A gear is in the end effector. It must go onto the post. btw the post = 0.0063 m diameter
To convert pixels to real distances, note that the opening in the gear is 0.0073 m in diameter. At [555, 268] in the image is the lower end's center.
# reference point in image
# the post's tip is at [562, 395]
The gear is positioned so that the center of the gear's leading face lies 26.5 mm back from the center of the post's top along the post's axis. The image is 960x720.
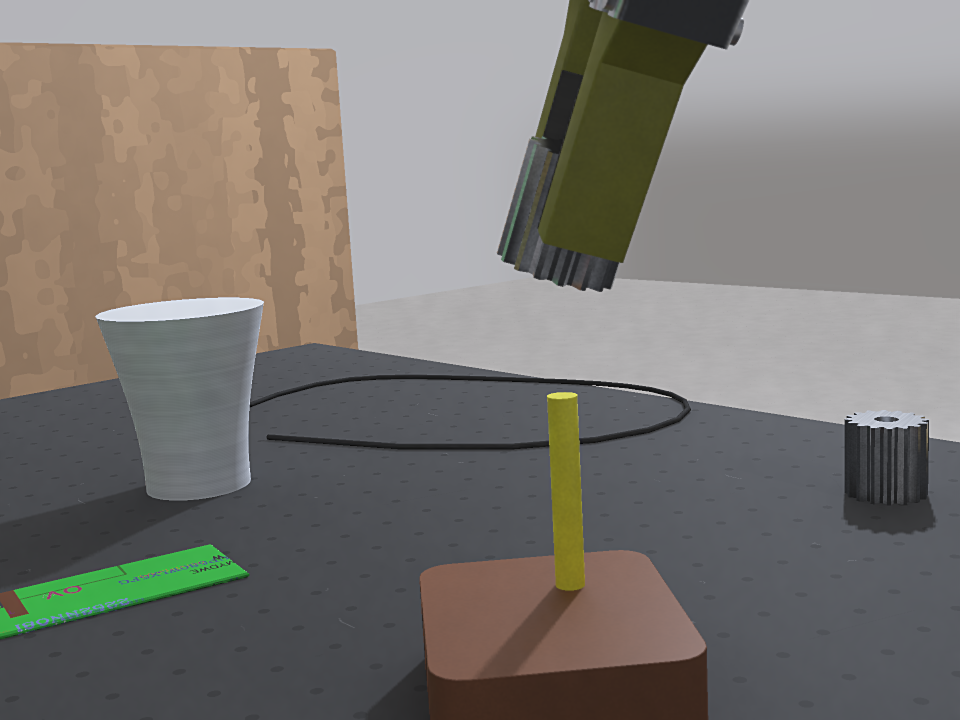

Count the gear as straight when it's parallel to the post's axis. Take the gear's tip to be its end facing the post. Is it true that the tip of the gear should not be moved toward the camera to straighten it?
No
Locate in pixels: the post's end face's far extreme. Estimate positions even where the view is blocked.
[562, 392]
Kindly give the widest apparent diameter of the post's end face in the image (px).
30
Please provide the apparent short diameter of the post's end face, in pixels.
6
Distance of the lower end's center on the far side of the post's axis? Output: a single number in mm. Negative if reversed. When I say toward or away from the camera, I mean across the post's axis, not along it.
+0.3
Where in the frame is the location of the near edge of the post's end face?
[562, 398]
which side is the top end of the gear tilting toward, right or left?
right
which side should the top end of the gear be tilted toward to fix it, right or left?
left
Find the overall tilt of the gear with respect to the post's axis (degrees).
21
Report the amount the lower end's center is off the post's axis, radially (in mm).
0.4
